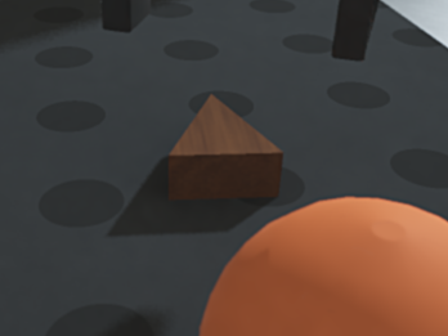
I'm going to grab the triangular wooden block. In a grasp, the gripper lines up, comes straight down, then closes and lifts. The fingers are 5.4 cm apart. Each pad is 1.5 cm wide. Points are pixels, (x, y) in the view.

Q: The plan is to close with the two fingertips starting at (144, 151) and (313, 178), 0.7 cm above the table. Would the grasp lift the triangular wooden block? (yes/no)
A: yes
